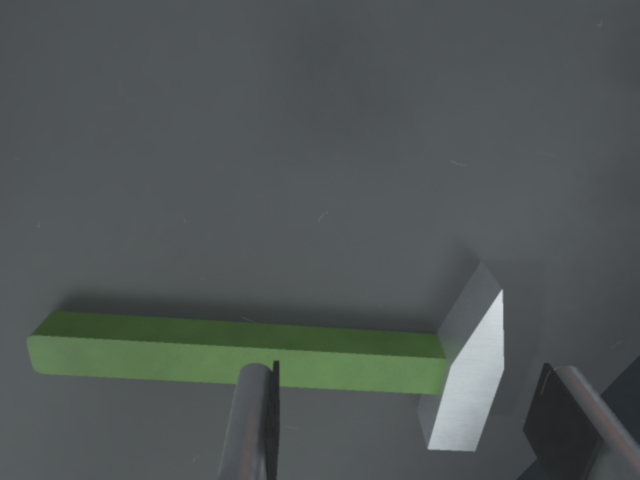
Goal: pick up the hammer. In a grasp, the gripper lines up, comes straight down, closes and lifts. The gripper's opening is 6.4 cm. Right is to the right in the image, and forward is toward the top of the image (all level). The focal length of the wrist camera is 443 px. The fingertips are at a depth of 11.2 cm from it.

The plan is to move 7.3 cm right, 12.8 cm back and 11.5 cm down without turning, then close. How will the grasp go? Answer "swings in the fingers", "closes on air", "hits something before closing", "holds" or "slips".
holds

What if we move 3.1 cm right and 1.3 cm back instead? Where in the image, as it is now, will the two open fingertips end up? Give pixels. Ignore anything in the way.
(399, 429) and (636, 430)

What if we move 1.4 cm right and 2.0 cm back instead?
(334, 451) and (566, 451)

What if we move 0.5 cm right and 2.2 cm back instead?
(302, 455) and (534, 455)

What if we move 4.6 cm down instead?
(287, 295) and (472, 297)

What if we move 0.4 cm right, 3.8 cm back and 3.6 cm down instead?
(302, 399) and (478, 400)

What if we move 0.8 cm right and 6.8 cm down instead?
(310, 263) and (473, 266)

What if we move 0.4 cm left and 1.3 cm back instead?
(266, 433) and (507, 433)
